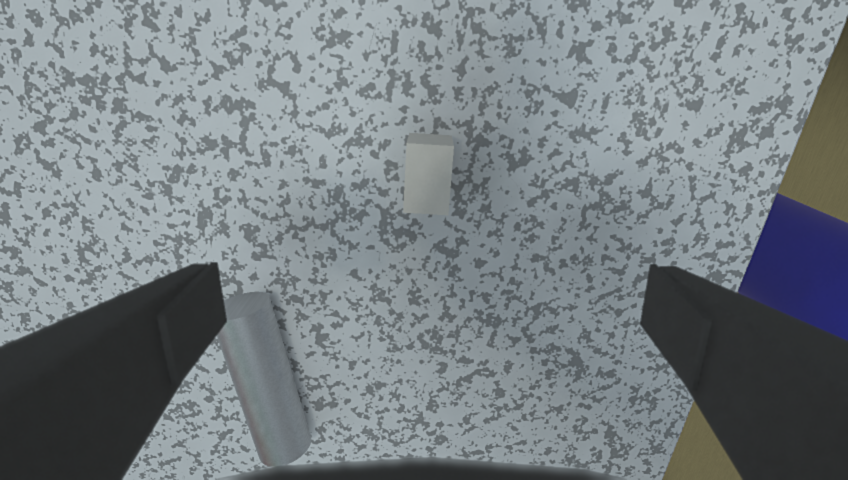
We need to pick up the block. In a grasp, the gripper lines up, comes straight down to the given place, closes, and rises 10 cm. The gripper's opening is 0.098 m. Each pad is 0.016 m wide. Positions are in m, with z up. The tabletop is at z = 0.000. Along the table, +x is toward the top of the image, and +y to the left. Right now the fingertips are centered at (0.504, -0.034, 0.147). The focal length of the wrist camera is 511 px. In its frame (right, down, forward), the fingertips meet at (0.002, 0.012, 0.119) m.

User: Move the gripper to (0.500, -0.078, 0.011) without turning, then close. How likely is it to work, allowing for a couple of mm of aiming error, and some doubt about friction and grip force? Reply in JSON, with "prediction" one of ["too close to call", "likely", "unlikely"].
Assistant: {"prediction": "unlikely"}
